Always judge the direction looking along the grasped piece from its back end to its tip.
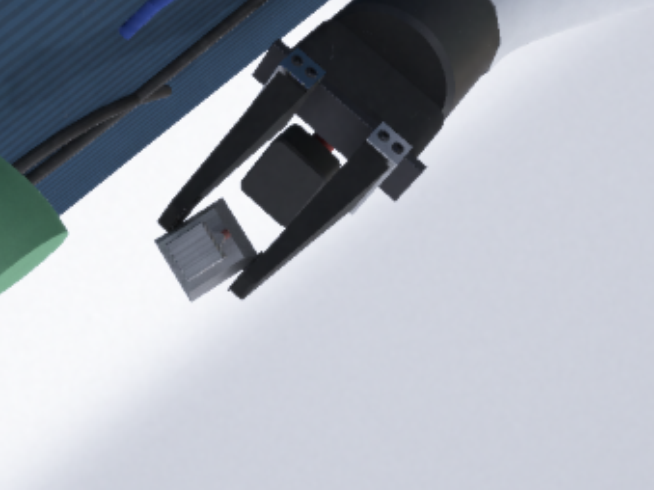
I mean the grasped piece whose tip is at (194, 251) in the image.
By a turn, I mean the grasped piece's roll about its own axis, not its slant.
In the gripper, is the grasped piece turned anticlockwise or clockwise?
anticlockwise
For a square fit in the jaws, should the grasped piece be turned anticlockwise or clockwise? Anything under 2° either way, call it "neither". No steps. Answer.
clockwise
